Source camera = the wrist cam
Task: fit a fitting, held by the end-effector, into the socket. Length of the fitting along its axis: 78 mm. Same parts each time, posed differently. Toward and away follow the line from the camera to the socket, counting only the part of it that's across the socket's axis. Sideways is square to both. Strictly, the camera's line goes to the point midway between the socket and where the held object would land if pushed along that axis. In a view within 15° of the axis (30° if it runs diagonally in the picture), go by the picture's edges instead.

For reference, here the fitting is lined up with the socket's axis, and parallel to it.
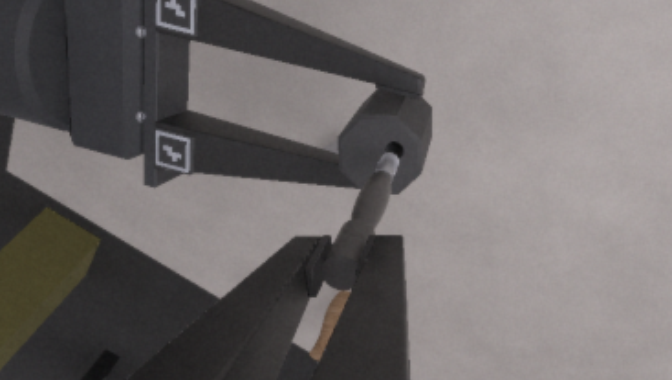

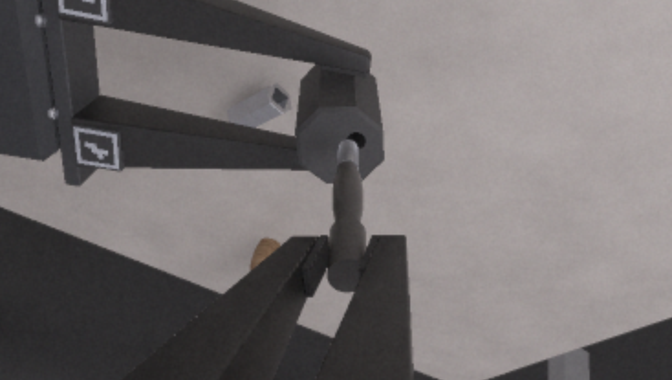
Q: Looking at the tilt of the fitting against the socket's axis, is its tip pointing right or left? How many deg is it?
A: 1° right
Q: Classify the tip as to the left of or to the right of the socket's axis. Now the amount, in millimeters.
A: 2.9 mm left

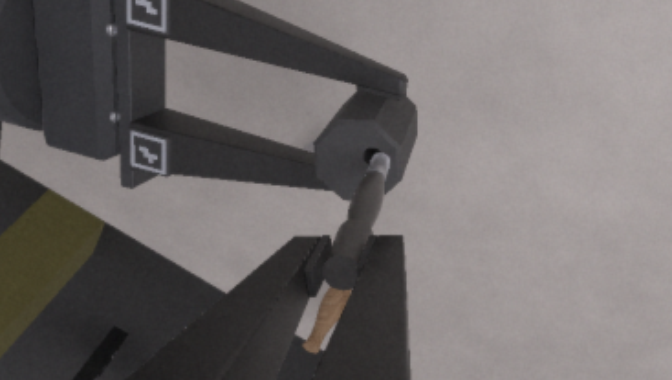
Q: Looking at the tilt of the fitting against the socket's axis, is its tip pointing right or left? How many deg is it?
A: 2° left
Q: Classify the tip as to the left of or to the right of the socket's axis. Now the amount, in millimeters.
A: 3.2 mm right
